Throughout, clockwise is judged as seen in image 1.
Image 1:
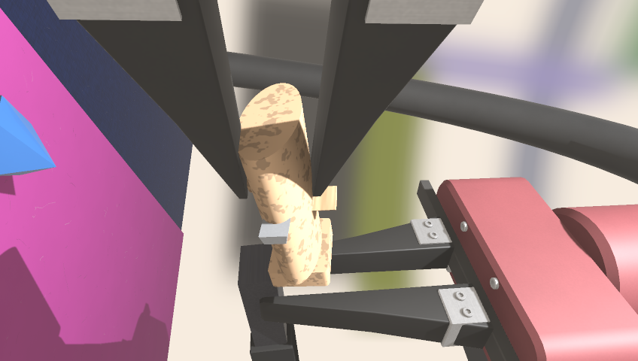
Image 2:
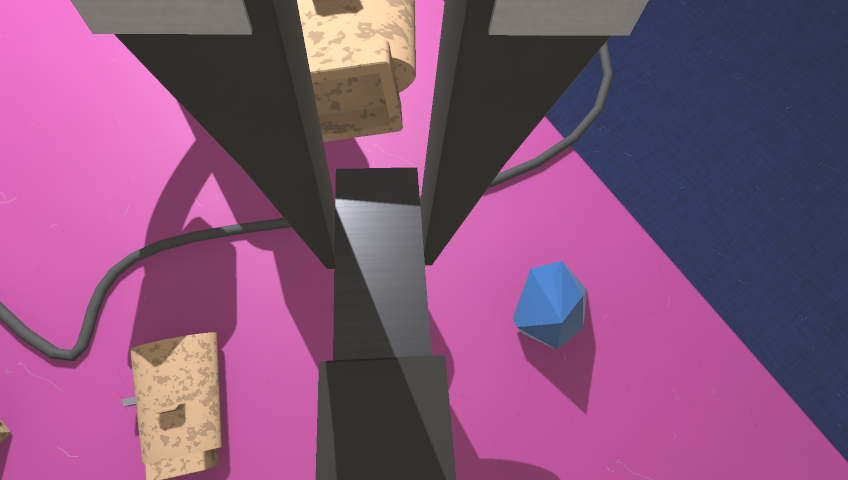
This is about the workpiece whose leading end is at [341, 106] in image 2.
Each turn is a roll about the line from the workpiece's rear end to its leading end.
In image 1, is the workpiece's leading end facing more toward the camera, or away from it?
Away

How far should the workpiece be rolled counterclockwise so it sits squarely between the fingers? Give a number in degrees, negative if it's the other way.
10
